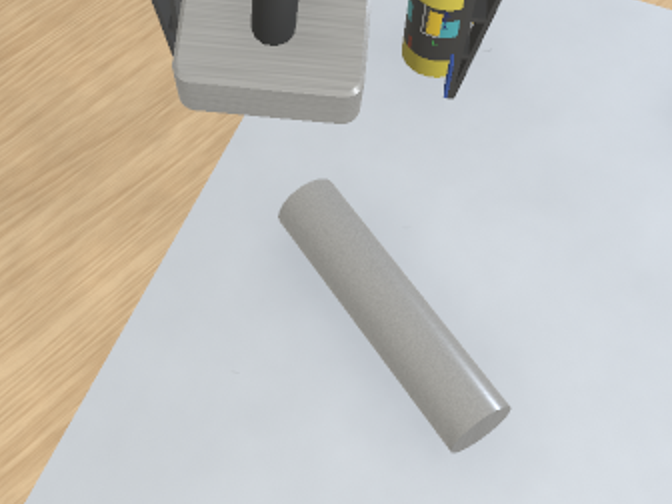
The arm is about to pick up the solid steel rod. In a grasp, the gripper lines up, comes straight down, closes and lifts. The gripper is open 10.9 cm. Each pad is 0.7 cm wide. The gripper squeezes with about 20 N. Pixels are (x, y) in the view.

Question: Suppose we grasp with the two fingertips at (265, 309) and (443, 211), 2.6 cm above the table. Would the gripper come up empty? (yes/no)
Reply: yes
